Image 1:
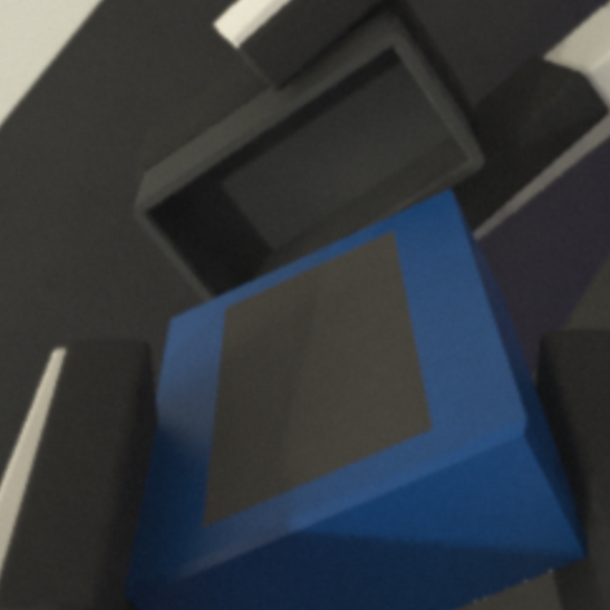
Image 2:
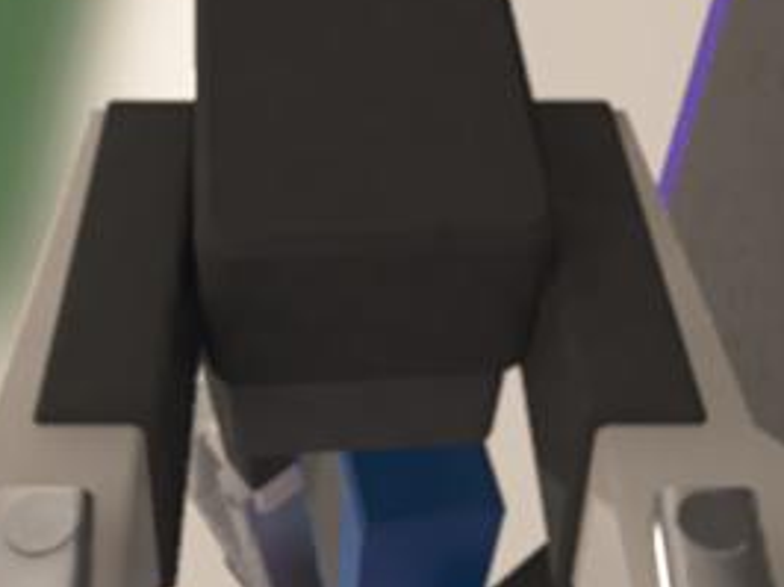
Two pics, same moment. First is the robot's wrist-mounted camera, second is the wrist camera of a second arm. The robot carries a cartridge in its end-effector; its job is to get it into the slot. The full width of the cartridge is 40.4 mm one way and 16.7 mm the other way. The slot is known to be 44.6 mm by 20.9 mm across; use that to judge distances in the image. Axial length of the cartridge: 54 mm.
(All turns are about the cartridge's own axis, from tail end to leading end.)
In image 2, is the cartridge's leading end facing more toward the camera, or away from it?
Toward

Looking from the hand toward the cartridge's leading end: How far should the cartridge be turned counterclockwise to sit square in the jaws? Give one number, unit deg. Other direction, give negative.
-26
